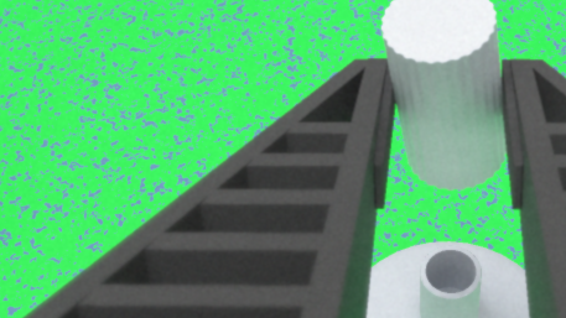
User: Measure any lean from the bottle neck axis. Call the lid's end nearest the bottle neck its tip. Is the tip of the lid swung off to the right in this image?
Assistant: Yes.
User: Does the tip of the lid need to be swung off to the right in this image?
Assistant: No.
